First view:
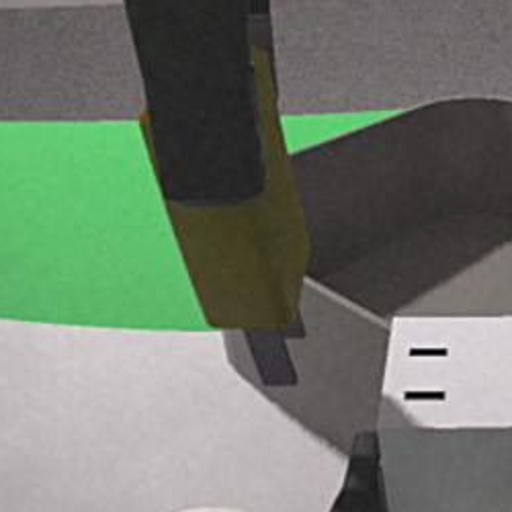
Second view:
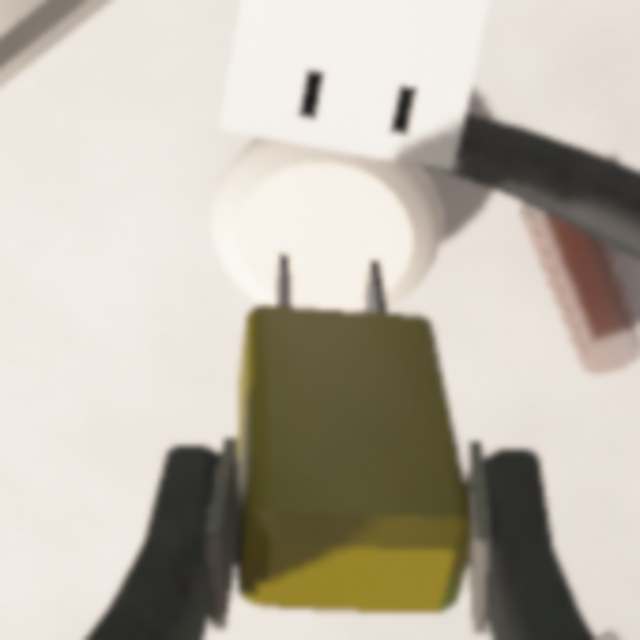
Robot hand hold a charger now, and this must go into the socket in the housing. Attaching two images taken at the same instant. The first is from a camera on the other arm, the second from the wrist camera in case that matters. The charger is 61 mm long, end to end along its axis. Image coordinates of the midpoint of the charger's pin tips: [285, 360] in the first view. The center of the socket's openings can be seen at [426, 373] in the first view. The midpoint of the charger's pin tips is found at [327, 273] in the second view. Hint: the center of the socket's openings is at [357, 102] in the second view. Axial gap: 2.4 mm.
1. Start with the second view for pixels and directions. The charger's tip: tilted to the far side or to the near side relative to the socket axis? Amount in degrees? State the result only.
5.2 deg to the near side
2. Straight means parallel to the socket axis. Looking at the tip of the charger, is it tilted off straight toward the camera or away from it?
Toward
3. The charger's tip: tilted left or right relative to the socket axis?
Left
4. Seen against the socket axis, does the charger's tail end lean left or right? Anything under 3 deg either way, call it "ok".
Right
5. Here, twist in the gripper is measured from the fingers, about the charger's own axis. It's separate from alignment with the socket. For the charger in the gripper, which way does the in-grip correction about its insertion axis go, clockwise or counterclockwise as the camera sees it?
counterclockwise
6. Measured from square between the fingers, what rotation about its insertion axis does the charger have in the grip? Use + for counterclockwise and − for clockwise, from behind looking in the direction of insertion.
-8.1°
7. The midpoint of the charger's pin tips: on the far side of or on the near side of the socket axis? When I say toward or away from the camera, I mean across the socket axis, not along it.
Far side
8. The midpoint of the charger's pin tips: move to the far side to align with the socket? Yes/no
No
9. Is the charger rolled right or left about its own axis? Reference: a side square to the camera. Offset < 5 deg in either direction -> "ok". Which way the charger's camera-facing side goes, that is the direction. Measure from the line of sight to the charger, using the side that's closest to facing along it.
Right
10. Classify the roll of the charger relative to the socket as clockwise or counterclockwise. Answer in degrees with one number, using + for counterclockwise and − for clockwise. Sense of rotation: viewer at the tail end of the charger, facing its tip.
2.6
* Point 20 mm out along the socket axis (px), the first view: [421, 288]
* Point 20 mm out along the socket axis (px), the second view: [353, 161]
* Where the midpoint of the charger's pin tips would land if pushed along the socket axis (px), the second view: [327, 265]
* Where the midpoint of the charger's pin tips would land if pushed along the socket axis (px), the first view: [287, 369]
